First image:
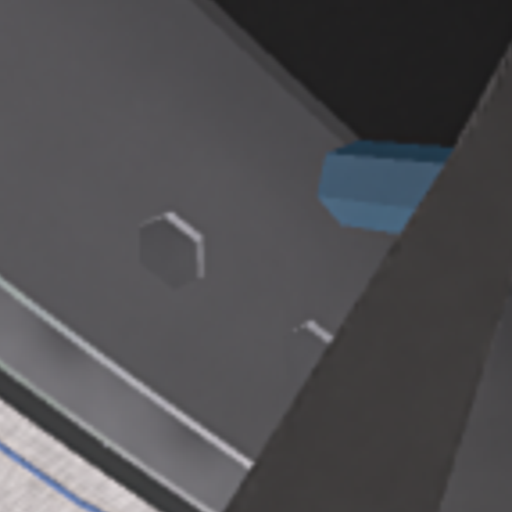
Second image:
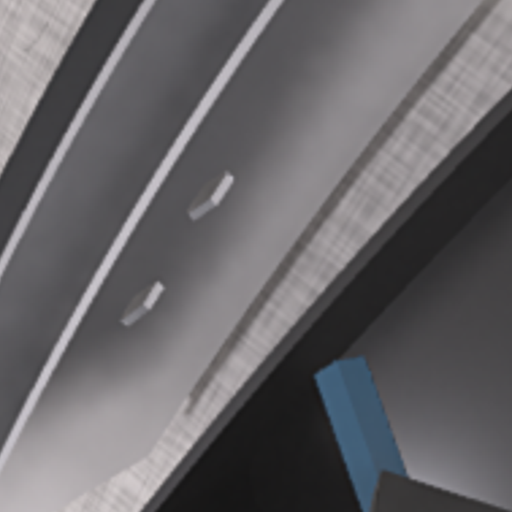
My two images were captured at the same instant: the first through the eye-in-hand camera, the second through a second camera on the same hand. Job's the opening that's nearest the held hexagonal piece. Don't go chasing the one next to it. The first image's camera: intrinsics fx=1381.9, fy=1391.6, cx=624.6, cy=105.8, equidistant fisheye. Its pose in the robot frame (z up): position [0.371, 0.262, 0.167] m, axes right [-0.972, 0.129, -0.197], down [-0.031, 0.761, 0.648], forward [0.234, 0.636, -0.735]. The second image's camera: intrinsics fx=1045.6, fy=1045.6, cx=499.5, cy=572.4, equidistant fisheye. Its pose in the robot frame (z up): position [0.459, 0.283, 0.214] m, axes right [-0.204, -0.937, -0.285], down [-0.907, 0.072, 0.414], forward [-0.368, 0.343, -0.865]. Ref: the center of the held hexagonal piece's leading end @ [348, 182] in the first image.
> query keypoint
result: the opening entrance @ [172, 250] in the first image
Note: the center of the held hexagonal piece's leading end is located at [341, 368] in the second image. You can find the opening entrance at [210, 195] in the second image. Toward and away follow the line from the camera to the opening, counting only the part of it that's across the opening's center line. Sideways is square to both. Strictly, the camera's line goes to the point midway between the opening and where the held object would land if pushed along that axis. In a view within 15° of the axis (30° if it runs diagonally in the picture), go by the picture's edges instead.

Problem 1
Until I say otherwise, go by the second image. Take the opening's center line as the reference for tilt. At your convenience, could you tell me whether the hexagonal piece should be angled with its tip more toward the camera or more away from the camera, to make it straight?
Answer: Toward
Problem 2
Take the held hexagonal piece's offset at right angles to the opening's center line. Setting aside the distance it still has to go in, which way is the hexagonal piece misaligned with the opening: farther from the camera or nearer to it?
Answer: Nearer
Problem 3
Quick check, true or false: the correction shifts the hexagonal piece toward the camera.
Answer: False
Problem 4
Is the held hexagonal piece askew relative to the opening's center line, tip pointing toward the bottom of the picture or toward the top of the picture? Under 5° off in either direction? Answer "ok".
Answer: Up
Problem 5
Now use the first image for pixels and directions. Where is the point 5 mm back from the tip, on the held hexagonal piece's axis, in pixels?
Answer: [378, 185]
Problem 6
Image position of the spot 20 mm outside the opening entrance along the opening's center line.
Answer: [251, 187]
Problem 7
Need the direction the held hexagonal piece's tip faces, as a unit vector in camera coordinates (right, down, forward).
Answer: [-0.77, -0.03, 0.63]
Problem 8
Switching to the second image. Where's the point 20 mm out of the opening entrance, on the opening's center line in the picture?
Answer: [296, 273]
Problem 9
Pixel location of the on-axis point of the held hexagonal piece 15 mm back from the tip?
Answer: [372, 456]
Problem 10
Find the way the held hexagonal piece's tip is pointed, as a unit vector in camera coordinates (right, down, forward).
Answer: [-0.35, -0.94, 0.05]
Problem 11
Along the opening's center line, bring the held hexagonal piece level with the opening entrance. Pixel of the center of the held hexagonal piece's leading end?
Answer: [181, 221]
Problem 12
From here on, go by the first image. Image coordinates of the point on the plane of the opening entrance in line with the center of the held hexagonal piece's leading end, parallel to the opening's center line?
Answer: [189, 296]
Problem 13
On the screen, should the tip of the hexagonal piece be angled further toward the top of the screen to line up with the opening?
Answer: No
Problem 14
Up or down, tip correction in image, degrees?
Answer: Down 24.7°
